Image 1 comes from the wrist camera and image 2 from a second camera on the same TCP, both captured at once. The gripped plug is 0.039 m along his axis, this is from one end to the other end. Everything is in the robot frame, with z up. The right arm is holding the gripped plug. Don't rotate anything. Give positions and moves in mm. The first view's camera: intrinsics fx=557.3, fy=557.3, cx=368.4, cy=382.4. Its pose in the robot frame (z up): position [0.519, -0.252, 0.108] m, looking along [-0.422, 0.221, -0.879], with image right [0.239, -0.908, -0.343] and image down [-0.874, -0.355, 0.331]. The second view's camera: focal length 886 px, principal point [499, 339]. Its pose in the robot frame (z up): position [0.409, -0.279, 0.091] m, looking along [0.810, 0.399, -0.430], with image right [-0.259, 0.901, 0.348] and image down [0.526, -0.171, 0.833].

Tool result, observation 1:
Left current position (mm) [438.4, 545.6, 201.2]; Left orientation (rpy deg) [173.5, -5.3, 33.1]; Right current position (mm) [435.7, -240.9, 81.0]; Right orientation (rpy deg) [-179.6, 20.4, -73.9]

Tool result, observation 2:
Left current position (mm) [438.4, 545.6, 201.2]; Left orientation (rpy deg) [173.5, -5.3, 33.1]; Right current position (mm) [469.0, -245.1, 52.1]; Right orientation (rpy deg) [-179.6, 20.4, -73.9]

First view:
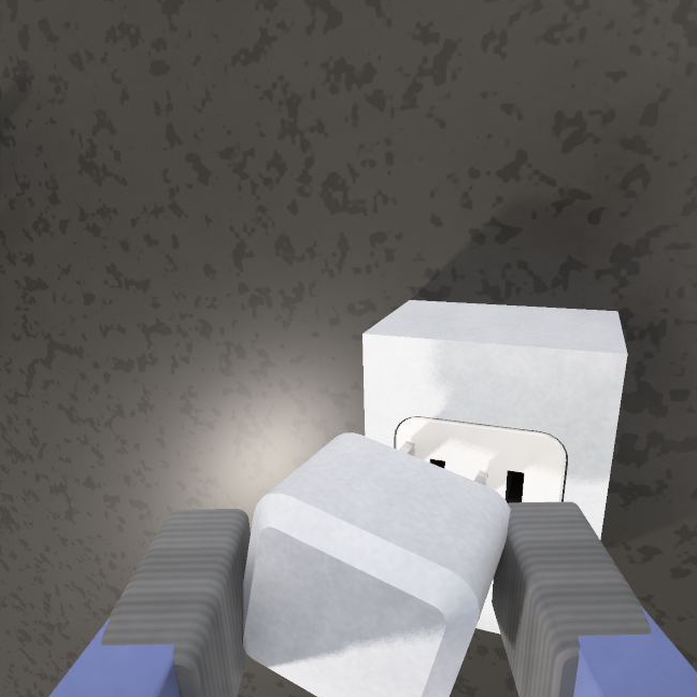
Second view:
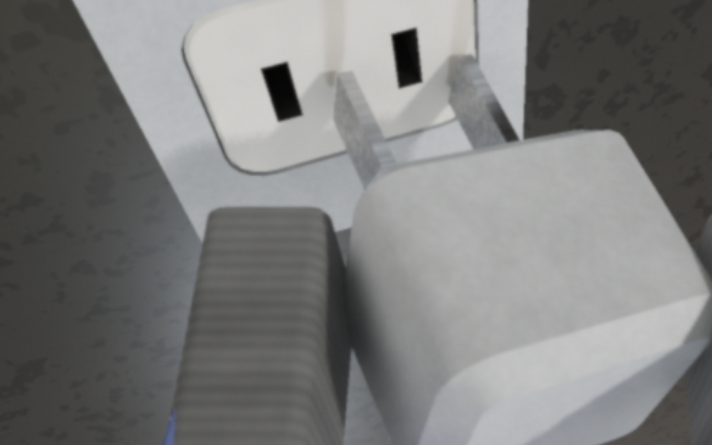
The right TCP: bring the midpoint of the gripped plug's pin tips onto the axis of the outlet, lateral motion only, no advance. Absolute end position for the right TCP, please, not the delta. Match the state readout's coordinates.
[468.4, -250.7, 52.1]
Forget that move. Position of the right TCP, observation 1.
[435.7, -240.9, 81.0]
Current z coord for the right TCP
52.1 mm
